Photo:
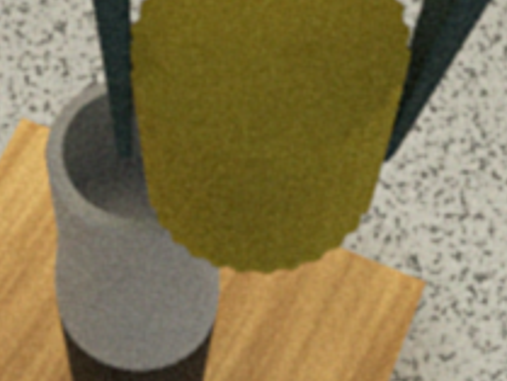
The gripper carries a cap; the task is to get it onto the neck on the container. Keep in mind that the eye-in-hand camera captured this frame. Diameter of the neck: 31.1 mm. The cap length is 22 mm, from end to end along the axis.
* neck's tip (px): [138, 152]
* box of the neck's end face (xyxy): [48, 77, 226, 231]
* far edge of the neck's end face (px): [147, 78]
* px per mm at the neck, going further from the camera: 5.2
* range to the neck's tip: 14.3 cm
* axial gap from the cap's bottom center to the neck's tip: 5.4 mm
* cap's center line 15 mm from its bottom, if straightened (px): [278, 95]
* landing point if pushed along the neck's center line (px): [255, 197]

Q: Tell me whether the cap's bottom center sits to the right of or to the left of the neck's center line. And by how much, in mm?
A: 20.4 mm right

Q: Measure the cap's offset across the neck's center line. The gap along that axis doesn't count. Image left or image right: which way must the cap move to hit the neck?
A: Image left

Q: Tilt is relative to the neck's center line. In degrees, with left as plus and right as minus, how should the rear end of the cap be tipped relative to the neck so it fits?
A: -7.3°

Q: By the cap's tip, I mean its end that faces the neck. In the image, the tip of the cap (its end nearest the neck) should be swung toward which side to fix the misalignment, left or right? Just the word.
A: left

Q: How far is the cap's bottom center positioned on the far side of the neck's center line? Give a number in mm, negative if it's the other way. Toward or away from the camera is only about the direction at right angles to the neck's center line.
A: -5.6

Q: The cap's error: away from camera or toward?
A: Toward the camera.
